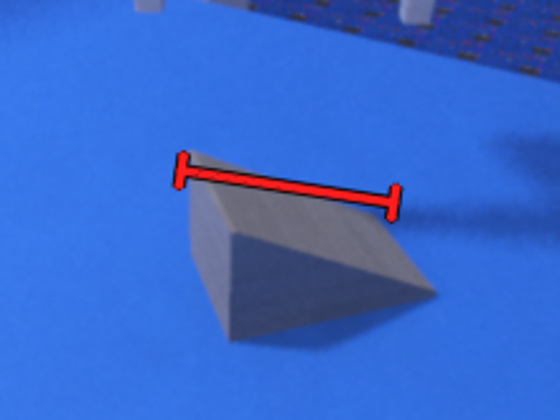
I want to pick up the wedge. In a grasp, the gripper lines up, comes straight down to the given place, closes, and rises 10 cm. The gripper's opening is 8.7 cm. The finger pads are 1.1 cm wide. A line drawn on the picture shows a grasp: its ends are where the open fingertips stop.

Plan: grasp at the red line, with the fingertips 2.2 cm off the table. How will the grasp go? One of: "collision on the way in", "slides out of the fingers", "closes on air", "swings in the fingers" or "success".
slides out of the fingers
